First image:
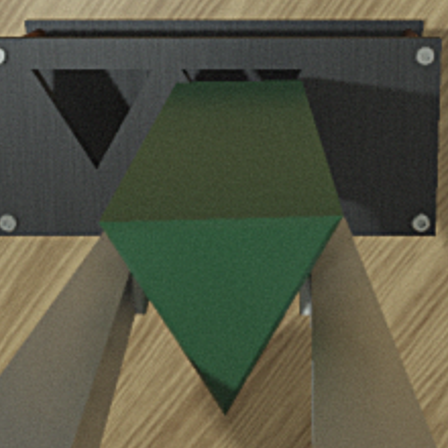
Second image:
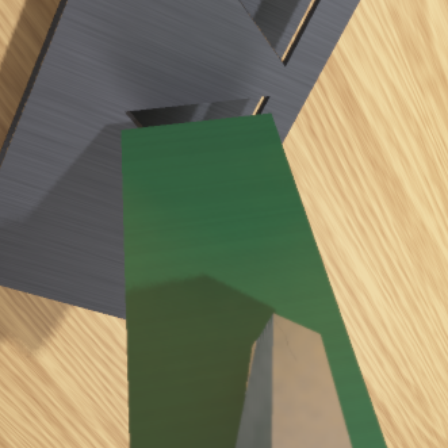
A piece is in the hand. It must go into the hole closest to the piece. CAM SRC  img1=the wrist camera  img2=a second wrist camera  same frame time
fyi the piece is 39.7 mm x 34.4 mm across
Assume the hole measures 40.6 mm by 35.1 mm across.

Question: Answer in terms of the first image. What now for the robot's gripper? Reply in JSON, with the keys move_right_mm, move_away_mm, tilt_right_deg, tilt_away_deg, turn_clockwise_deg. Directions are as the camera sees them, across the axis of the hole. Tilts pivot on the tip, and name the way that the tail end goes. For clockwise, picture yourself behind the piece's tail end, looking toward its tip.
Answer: {"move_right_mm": -0.4, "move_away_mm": -1.3, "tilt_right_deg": -3, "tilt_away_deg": 4, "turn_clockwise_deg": 0}
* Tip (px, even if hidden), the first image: (239, 115)
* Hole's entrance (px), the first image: (242, 103)
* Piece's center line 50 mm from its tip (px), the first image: (235, 163)
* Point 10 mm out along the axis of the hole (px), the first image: (239, 111)
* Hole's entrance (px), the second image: (202, 141)
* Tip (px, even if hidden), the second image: (200, 155)
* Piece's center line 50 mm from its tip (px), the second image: (221, 271)
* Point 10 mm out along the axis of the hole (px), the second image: (205, 157)
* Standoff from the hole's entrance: 10 mm
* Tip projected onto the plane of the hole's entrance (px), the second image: (198, 139)
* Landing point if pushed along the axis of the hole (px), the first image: (242, 107)

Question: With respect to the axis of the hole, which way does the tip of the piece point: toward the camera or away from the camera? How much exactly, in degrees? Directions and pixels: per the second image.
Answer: Toward, 5°
